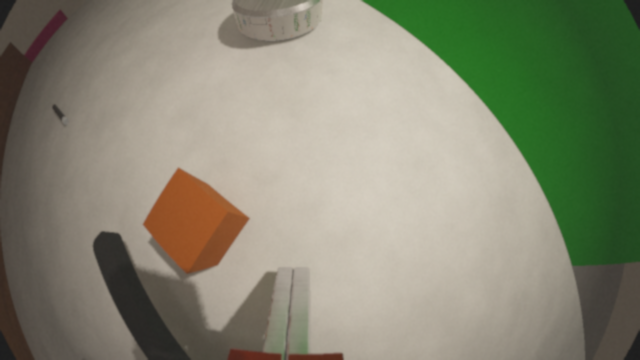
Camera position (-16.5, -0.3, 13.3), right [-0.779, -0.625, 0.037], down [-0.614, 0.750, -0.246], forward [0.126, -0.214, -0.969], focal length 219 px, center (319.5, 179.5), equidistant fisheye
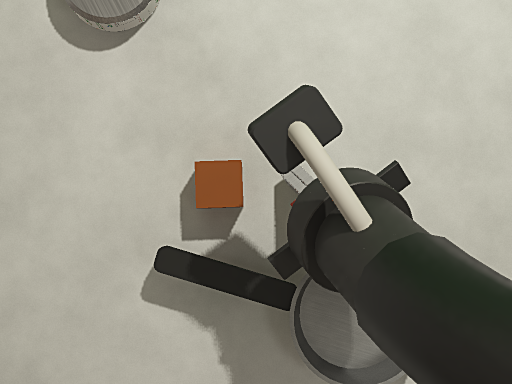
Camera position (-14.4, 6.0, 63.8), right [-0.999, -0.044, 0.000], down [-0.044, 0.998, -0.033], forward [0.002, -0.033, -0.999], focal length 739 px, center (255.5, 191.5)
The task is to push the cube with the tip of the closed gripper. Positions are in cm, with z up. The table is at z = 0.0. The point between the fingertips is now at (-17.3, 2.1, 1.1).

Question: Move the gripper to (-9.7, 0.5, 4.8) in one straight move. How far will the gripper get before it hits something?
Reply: About 3.8 cm
